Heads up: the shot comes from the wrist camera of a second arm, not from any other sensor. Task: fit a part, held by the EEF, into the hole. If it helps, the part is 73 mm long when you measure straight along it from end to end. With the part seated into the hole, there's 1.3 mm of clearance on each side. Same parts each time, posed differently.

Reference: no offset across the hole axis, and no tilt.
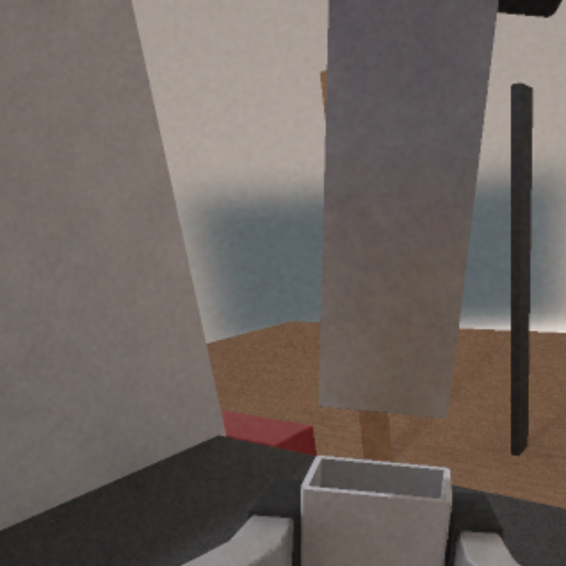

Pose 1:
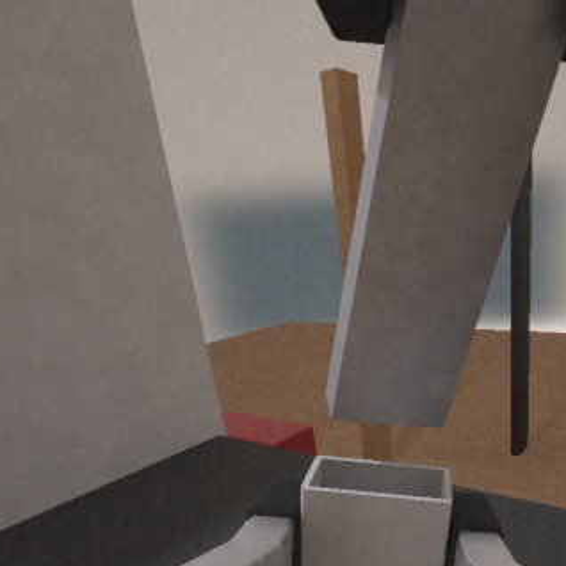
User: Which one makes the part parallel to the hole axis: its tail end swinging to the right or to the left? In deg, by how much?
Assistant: 8° left

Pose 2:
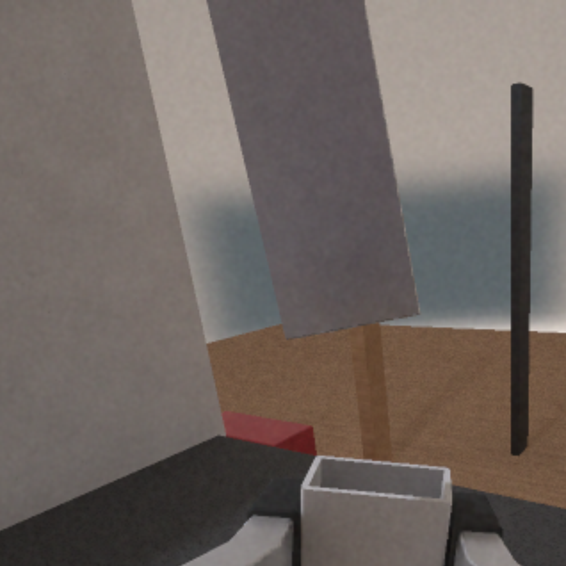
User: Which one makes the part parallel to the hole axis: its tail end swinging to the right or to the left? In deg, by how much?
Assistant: 15° right
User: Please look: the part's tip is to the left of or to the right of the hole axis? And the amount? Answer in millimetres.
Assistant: 6.1 mm left

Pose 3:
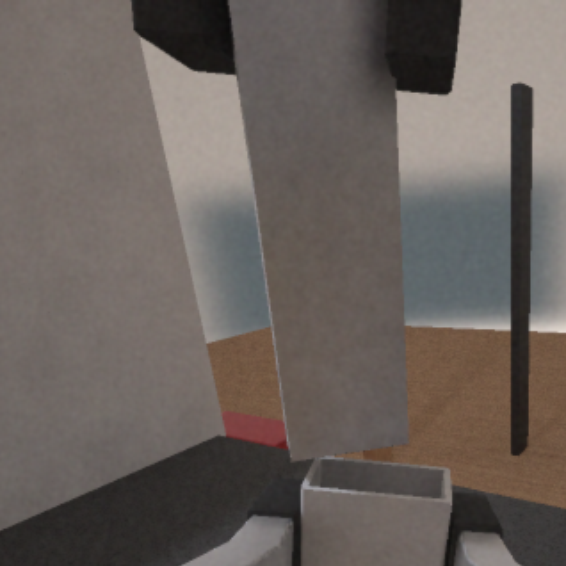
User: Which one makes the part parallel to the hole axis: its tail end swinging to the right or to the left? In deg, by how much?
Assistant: 7° right
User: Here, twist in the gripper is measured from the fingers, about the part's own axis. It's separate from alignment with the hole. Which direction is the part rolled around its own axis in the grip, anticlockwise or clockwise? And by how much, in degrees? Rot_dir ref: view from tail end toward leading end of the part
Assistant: 19° anticlockwise
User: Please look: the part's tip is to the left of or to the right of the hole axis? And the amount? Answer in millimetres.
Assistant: 6.9 mm left

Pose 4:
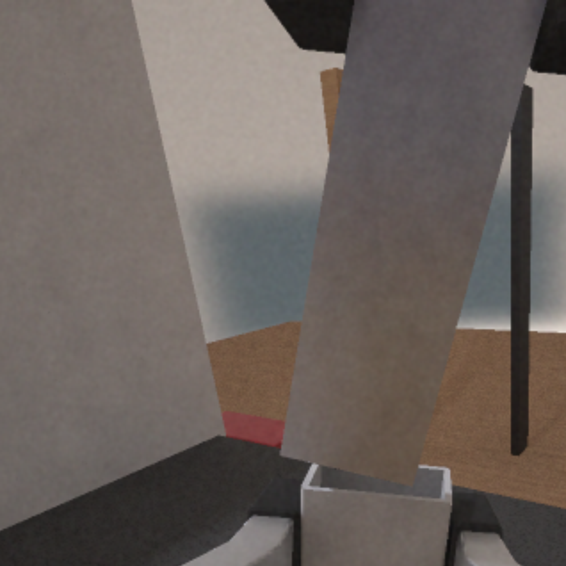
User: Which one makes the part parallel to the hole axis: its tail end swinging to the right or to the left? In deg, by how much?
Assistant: 9° left
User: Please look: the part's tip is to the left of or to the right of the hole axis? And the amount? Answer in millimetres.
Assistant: 5.6 mm left

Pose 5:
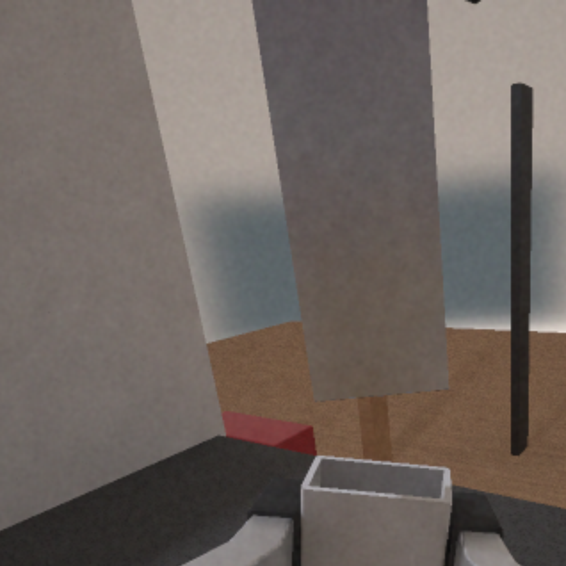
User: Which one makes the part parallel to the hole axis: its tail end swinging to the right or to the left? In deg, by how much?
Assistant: 10° right
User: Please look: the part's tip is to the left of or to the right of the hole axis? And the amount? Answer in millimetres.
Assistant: 0.9 mm left

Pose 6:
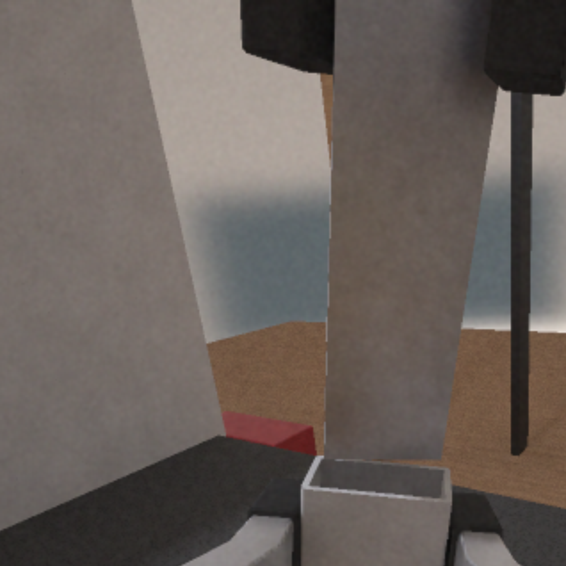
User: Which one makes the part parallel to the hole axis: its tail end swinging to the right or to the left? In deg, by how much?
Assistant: 1° left
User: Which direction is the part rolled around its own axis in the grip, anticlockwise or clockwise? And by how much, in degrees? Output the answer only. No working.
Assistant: 24° anticlockwise
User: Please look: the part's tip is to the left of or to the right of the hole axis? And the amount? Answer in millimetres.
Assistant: 0.2 mm left

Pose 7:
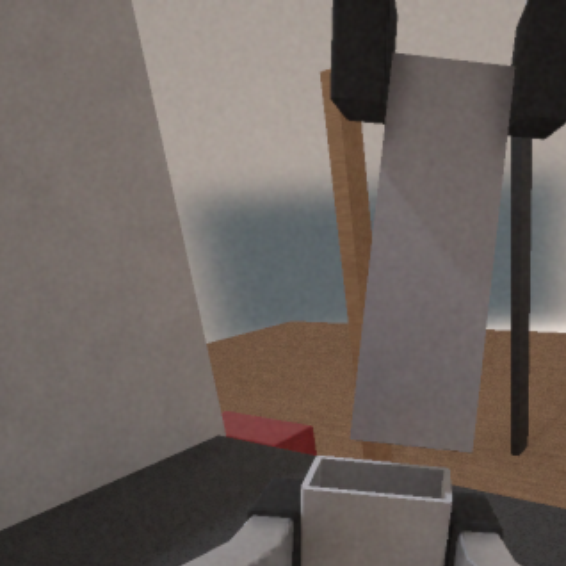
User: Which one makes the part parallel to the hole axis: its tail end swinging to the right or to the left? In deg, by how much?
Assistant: 1° left
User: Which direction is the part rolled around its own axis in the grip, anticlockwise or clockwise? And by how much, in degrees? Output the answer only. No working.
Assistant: 0°
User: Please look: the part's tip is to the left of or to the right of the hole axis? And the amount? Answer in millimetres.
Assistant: 5.5 mm right
